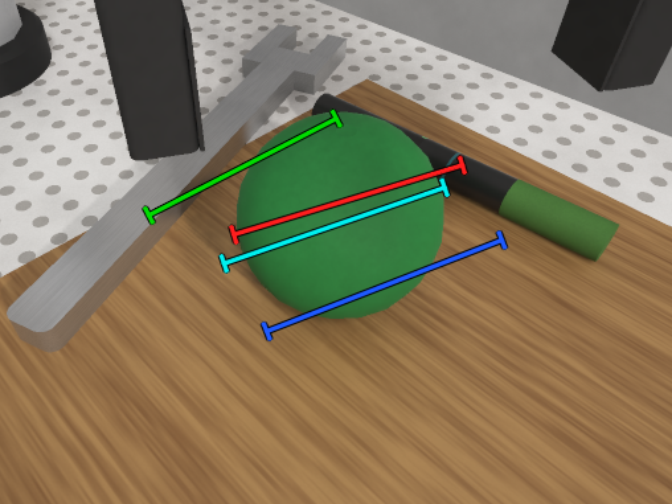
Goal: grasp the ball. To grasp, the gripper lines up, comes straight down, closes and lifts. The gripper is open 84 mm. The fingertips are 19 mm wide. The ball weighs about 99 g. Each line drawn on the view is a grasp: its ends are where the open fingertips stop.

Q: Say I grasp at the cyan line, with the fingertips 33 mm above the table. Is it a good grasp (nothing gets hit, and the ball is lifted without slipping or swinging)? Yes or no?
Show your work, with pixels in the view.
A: Open fingertips: (224, 263) and (444, 187)
Way in: clear.
The fingers overlap it by 35 mm from their tips.
Width at the pads: 68 mm
Once gripped, the pads press on it head-on.
Weight: about 99 g
Center of mass: (338, 217), 3 mm horizontally from the middle of where it's gripped
The pads can hold that.
Answer: Yes
